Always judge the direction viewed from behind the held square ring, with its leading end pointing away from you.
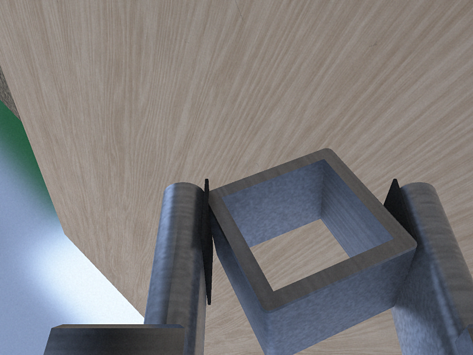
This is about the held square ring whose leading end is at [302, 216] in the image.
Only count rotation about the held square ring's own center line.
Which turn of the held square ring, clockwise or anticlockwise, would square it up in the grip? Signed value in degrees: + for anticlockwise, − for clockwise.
+23
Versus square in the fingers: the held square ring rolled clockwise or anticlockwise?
clockwise
